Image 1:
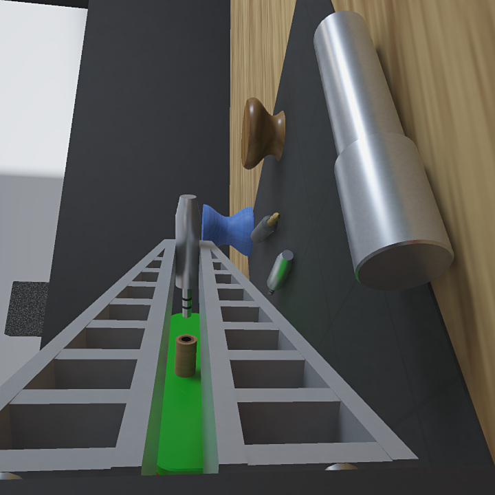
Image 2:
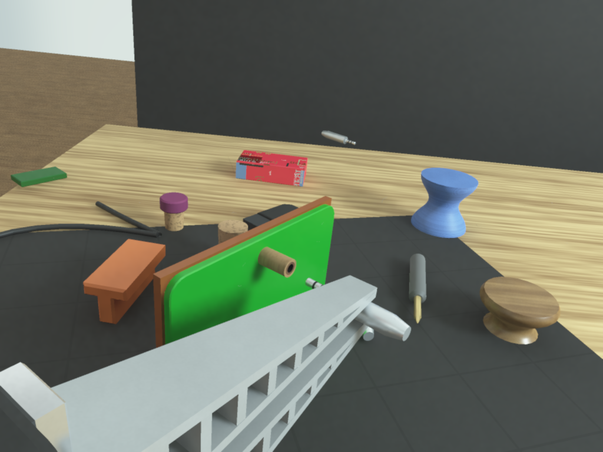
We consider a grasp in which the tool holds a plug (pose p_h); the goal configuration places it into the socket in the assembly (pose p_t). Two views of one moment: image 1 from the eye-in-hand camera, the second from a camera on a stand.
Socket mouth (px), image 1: [186, 339]
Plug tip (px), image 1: [186, 316]
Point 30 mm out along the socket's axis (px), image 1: [189, 268]
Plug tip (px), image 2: [307, 281]
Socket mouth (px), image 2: [290, 268]
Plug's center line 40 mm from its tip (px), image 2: [388, 324]
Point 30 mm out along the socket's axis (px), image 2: [348, 296]
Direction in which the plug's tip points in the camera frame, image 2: [-0.75, -0.34, 0.57]
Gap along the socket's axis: 11.5 mm
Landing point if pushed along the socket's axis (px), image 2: [285, 270]
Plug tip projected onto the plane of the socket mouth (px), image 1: [185, 343]

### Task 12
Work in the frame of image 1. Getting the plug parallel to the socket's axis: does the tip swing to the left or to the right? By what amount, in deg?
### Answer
Left, 1°

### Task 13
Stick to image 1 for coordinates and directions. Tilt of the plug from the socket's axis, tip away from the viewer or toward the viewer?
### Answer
Away

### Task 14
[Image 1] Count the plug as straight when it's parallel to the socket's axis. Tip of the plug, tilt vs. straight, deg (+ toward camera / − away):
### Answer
-5°

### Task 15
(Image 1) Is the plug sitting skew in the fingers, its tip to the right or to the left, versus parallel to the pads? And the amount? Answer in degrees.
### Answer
Right, 1°

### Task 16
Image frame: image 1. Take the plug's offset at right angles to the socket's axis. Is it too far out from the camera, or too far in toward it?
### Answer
Too far in toward the camera, 3.2 mm.

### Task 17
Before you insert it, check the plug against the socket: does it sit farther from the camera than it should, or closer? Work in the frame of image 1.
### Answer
Closer

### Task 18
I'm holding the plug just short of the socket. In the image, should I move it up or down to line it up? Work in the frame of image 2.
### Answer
up

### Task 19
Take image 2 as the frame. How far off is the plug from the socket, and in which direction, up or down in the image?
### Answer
1.8 mm down
